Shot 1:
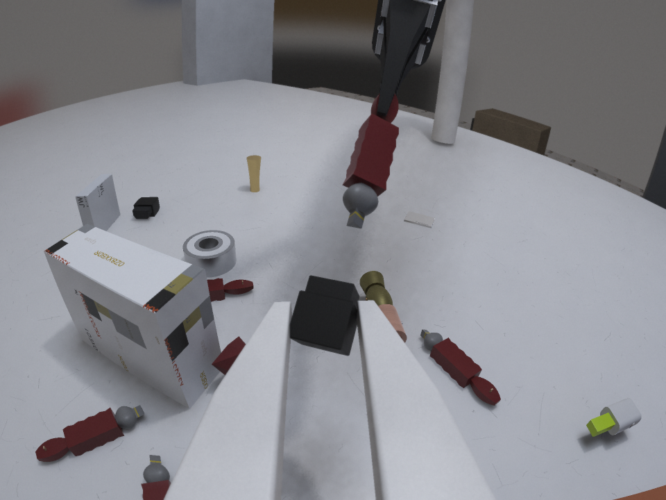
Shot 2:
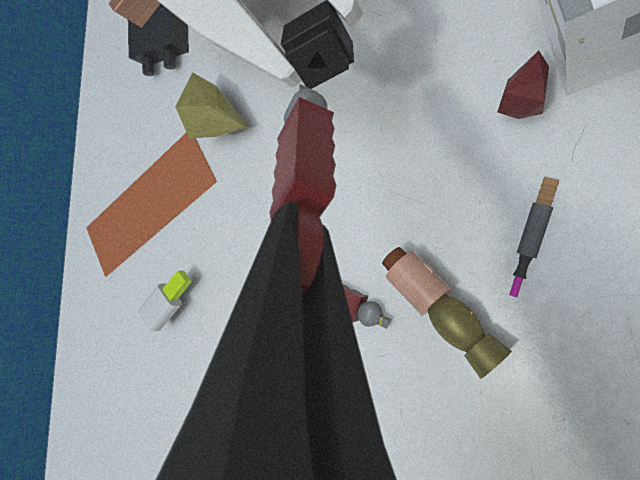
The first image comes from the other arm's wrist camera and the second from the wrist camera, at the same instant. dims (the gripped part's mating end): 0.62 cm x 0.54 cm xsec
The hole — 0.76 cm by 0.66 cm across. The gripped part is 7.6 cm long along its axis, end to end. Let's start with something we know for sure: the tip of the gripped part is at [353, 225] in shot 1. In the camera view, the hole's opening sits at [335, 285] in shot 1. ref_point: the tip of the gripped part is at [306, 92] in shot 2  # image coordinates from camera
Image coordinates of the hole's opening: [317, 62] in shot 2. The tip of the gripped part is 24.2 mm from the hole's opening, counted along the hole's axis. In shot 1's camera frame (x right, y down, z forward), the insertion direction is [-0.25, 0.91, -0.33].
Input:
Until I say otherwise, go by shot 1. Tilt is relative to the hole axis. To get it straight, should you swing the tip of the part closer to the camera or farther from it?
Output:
farther
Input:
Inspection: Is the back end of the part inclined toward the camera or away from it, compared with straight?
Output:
The back end is inclined 2° away from the camera.
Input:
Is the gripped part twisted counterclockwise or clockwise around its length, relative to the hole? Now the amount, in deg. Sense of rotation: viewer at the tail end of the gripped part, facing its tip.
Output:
33° counterclockwise
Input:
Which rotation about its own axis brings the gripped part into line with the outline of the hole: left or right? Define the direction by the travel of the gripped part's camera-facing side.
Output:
left
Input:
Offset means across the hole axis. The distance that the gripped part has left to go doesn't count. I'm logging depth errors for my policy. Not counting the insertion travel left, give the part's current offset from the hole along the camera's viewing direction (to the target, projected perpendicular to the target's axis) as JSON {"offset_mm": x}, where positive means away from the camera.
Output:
{"offset_mm": -3.4}
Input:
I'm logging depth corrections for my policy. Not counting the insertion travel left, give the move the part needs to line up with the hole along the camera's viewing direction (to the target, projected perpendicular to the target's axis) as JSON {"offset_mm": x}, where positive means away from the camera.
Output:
{"offset_mm": 3.4}
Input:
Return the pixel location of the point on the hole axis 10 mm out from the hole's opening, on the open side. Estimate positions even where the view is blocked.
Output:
[342, 261]
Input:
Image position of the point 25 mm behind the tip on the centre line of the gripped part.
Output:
[367, 173]
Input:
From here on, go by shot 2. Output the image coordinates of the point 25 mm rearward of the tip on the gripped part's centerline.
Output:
[304, 140]
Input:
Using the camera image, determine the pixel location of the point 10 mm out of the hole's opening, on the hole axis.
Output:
[316, 76]
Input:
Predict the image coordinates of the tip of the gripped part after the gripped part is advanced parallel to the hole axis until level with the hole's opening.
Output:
[309, 56]
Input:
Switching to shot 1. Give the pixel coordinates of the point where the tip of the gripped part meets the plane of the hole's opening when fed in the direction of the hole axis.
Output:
[338, 283]
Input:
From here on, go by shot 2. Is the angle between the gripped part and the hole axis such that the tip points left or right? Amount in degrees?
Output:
1° left
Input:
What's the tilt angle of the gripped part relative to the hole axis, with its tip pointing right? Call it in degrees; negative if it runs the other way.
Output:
-1
